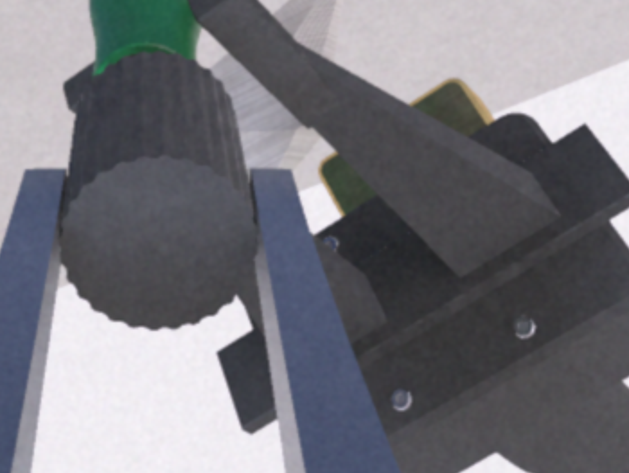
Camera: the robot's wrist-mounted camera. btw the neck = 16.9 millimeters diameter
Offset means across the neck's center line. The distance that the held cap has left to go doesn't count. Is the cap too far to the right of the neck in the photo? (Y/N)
Y
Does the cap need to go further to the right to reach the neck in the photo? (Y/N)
N
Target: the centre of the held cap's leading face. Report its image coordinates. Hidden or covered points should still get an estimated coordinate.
[155, 125]
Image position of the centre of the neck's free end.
[144, 93]
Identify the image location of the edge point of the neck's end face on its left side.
[90, 93]
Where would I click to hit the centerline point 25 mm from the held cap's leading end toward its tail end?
[158, 223]
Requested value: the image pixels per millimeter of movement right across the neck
6.5
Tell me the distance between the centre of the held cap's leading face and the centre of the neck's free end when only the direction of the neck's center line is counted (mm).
10 mm
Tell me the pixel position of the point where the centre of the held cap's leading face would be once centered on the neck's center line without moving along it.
[144, 125]
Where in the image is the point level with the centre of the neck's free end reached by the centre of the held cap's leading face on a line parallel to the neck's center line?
[155, 93]
